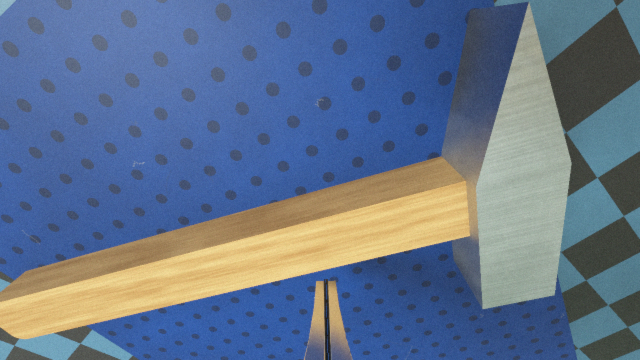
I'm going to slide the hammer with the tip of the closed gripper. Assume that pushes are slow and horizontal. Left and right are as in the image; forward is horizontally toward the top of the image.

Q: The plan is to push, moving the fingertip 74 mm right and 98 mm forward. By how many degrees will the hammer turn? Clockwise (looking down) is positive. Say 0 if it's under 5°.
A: 21

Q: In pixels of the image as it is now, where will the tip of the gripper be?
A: (579, 59)
